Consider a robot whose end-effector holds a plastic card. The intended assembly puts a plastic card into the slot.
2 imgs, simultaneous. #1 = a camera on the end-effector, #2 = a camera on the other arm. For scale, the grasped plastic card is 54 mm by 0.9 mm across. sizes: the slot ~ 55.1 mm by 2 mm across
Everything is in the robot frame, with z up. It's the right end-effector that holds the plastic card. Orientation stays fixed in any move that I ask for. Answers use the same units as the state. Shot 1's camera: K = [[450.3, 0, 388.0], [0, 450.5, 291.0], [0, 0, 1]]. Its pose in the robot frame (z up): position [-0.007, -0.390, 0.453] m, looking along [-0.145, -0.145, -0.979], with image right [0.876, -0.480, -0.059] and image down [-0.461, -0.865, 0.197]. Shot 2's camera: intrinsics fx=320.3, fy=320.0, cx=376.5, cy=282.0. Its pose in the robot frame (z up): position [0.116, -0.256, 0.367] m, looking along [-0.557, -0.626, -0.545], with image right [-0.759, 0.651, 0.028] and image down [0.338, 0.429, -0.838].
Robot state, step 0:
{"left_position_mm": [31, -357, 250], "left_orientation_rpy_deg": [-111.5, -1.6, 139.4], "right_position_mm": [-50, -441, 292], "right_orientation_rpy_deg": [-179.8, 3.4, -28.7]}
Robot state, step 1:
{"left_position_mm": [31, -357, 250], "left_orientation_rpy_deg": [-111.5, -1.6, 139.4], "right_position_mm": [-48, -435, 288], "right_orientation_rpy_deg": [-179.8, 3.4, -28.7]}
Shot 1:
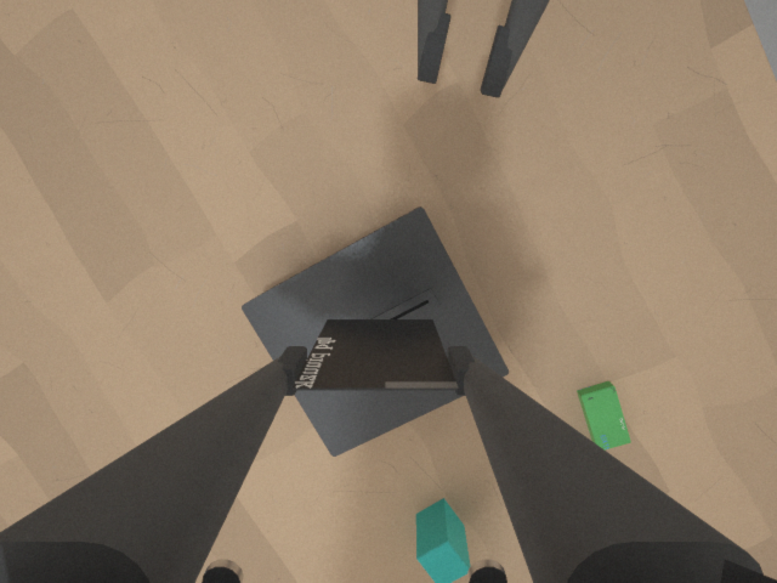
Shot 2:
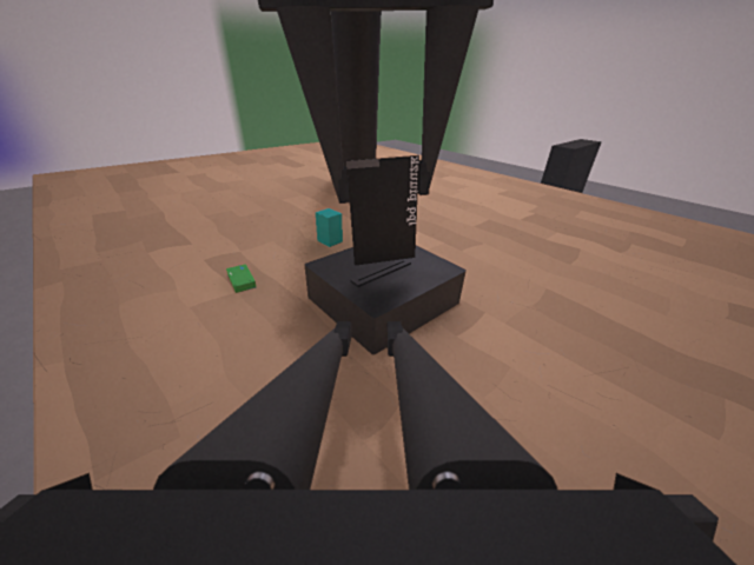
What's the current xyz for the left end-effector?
[31, -357, 250]

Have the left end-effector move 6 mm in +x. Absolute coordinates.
[37, -357, 250]

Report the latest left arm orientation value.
[-111.5, -1.6, 139.4]
